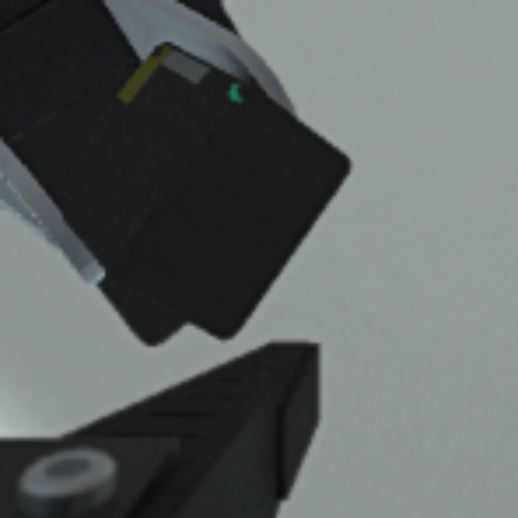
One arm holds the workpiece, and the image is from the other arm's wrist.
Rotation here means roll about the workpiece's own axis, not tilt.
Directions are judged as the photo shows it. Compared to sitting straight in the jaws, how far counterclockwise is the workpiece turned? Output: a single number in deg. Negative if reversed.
+20
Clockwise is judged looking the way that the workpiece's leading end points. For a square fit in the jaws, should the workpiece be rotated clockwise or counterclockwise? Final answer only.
Counterclockwise
